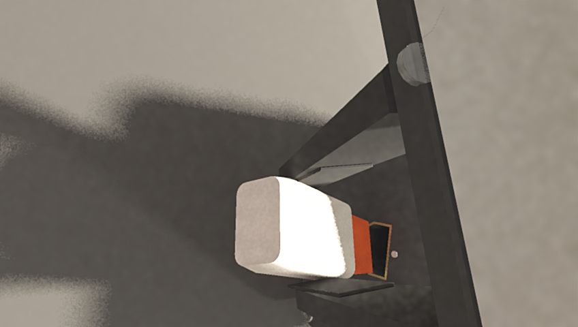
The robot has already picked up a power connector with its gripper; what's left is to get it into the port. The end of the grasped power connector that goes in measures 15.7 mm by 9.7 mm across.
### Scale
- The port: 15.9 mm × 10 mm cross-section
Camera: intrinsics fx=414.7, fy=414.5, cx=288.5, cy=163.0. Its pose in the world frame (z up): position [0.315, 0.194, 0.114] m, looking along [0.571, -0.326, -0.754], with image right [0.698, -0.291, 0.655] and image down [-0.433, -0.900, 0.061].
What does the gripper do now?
Swing the power connector's rear end 9° down in the image and 15° farther from the camera, pivoting on its tip. Twist it 18° clockwise, as seen from its rear end. Move the power connector 0.6 mm down in the image and 1.8 mm closer to the camera. Then guide it straight in.
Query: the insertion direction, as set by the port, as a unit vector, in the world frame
[0.86, -0.51, 0.00]
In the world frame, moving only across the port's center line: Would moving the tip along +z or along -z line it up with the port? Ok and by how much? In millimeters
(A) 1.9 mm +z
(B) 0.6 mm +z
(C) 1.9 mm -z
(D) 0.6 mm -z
A
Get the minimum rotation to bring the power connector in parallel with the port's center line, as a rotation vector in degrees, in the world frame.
[-6, -10, 12]
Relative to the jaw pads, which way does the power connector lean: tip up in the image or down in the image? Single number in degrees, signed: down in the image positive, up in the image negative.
12
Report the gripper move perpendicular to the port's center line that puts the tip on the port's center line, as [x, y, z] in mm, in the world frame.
[0.0, 0.0, 1.9]
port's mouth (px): (374, 248)
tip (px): (356, 248)
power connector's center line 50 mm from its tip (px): (258, 220)
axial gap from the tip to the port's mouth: 6.7 mm
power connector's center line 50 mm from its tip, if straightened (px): (220, 258)
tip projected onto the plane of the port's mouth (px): (369, 247)
